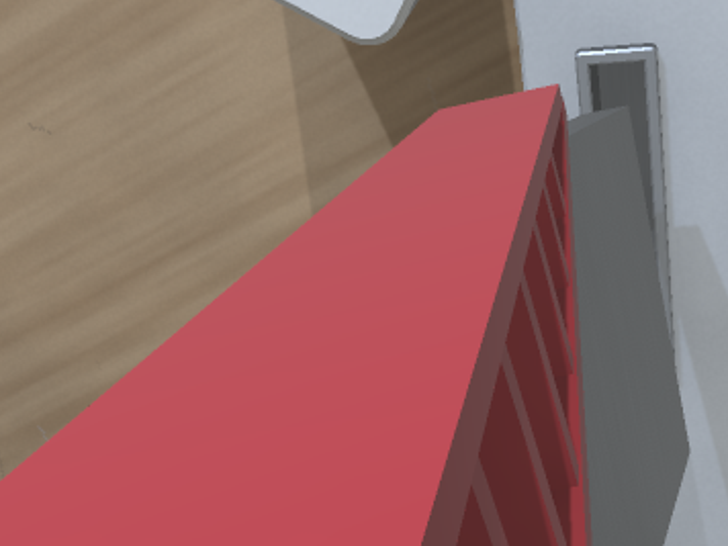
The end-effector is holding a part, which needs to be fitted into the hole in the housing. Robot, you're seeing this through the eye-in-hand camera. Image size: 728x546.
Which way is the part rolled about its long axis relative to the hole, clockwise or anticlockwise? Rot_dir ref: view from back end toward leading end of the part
Anticlockwise

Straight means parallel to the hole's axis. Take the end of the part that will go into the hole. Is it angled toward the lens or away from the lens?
Away from the lens

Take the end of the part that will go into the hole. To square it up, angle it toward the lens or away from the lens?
Toward the lens

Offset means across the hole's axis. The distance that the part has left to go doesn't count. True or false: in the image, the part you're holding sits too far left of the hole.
False

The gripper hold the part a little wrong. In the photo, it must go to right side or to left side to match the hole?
Left side

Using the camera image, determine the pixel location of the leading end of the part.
[638, 287]

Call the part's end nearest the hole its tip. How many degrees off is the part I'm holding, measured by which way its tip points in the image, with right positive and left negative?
8°

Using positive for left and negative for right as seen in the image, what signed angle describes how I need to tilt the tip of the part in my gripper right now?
8°

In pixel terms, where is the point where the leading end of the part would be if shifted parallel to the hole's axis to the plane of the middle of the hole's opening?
[638, 229]

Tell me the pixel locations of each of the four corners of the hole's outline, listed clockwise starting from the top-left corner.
[589, 65], [644, 61], [663, 370], [615, 373]

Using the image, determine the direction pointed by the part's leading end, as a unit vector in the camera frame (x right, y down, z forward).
[0.19, -0.27, 0.95]

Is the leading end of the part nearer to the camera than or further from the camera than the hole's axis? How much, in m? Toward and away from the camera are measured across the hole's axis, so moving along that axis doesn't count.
0.0003 m further

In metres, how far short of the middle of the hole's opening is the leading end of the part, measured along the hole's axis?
0.0222 m

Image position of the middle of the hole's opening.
[628, 228]
